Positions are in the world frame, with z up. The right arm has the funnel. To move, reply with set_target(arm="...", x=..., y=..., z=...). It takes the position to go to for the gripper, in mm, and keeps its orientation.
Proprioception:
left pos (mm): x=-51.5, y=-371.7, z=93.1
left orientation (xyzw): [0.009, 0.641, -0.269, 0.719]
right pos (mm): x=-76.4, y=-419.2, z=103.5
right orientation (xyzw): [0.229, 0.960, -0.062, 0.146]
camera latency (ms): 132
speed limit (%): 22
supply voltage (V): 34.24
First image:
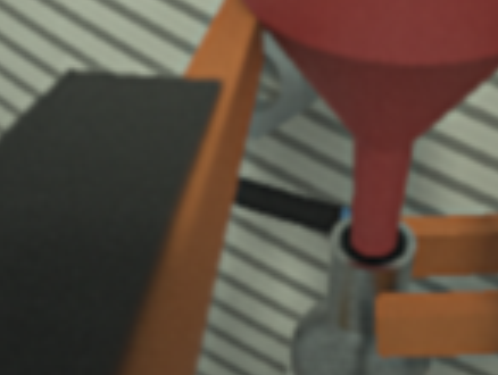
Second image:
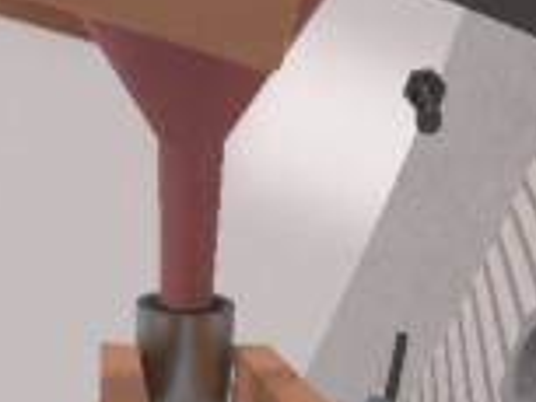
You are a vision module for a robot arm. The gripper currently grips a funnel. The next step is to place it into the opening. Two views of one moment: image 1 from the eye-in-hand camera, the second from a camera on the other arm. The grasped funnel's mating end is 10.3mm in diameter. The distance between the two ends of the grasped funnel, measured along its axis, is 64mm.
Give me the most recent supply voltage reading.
34.24 V

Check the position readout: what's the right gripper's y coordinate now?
-419.2 mm

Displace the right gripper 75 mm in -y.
set_target(arm="right", x=-76.4, y=-494.2, z=103.5)
